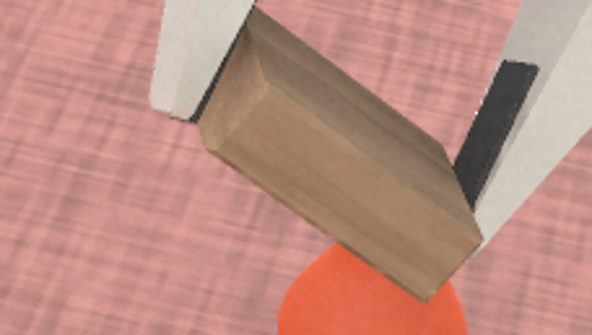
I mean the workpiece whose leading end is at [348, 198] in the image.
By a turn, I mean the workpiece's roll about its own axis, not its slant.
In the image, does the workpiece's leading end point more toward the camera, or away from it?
Toward
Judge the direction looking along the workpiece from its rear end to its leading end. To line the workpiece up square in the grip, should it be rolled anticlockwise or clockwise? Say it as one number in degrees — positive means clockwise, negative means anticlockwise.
8.1
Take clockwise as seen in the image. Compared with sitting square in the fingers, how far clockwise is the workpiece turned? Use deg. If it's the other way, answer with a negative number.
8.1
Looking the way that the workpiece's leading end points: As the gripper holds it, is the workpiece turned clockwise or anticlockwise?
Anticlockwise
